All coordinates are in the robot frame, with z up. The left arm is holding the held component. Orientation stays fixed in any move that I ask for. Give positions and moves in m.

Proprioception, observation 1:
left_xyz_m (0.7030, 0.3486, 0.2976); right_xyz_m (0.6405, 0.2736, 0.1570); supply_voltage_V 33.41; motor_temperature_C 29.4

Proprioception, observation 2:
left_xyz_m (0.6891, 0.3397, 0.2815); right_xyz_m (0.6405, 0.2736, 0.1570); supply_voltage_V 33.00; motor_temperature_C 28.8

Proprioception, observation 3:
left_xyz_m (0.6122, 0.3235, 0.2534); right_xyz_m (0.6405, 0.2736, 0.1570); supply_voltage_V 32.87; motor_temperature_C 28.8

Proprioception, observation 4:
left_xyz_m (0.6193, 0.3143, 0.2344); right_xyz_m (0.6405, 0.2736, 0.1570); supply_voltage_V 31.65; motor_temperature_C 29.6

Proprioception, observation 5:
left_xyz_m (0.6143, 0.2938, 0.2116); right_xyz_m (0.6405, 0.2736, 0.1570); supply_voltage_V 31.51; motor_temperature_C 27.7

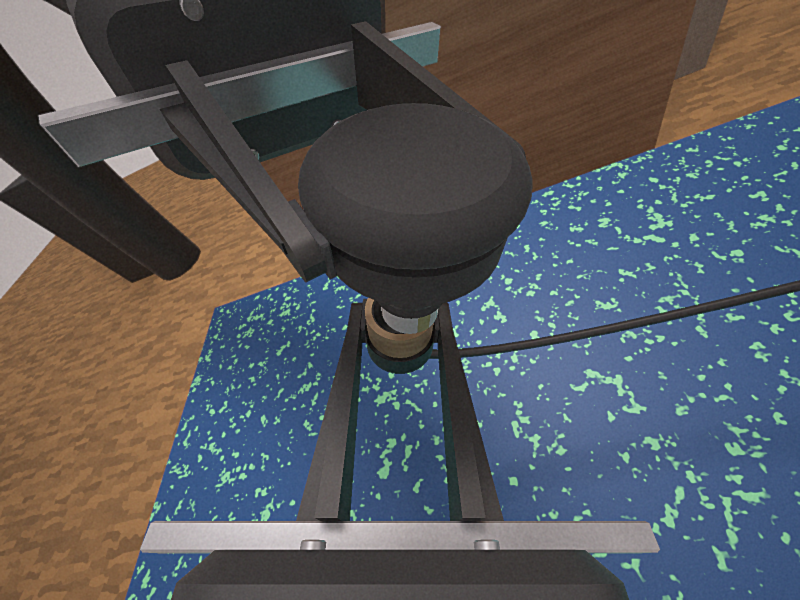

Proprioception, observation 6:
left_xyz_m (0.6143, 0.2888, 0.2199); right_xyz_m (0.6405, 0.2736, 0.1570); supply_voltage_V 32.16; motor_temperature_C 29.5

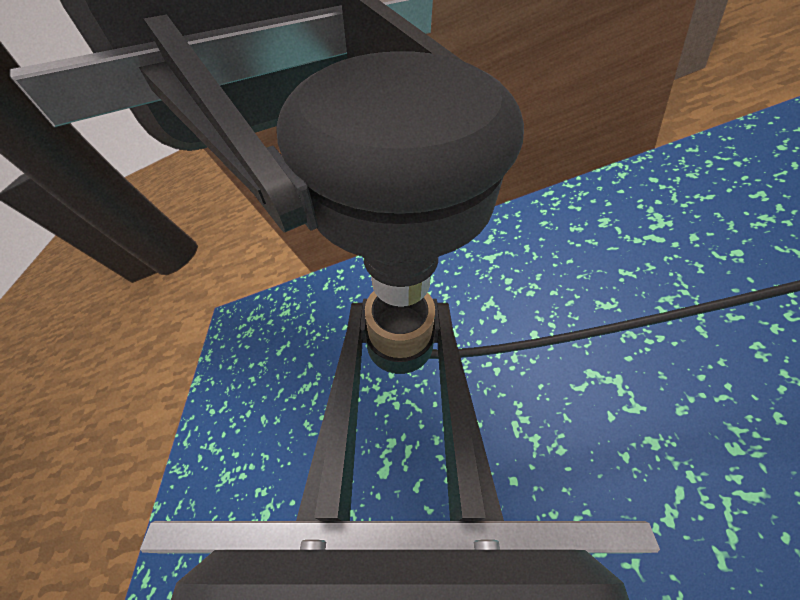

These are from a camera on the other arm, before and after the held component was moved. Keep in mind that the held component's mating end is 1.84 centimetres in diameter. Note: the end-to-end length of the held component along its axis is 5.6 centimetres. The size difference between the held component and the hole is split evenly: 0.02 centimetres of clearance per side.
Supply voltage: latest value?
32.16 V
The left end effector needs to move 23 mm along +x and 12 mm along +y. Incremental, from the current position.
(0.0230, 0.0120, 0.0000)
